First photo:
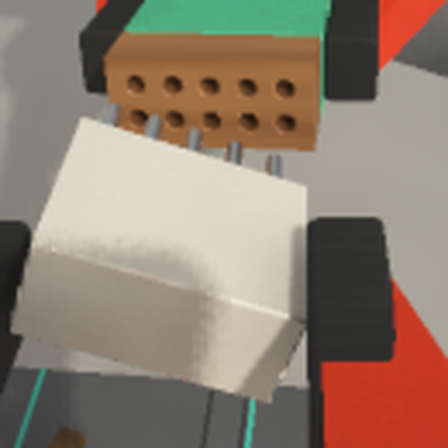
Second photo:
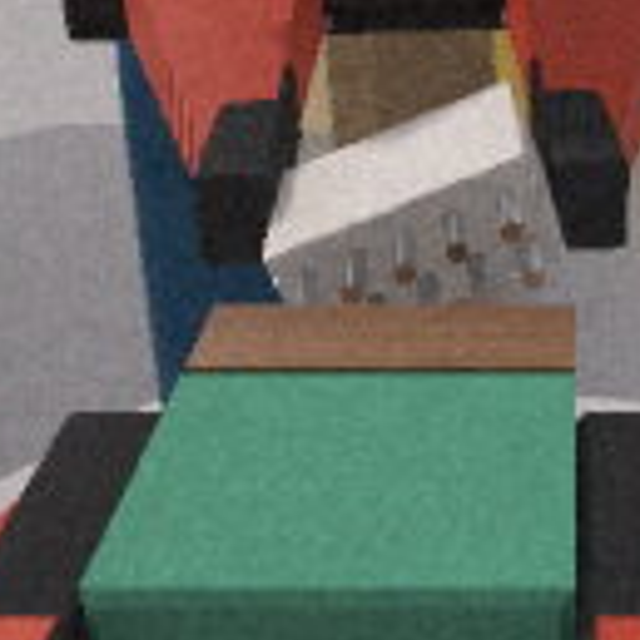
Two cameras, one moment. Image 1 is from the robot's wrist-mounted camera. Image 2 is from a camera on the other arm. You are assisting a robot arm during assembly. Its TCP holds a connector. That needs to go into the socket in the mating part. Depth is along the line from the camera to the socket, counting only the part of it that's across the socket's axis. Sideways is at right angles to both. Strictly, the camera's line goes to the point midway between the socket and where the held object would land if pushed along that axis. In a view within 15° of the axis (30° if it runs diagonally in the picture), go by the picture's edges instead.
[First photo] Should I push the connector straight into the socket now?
No. Tilt the connector's tail end 6° to the left, pivoting on its leading end. Roll it 21° anticlockwise, as seen from its tail end. Then slide it straight in.
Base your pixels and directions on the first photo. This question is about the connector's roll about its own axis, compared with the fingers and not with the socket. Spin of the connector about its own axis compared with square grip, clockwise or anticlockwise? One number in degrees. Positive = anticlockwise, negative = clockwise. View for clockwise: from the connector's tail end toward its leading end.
-21
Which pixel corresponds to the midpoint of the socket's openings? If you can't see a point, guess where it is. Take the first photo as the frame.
[210, 104]
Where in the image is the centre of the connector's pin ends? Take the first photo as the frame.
[189, 152]
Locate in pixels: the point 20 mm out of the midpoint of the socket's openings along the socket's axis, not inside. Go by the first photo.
[179, 177]
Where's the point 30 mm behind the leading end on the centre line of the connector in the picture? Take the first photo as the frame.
[160, 308]
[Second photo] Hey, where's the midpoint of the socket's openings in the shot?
[399, 377]
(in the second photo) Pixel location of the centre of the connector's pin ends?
[417, 298]
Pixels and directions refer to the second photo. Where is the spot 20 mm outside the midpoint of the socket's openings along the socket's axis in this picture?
[423, 268]
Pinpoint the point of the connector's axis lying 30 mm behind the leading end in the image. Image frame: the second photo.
[414, 180]
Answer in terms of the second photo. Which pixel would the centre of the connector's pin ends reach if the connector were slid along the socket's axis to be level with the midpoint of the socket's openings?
[400, 377]
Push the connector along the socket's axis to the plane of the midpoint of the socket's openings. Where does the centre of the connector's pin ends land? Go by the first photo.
[210, 104]
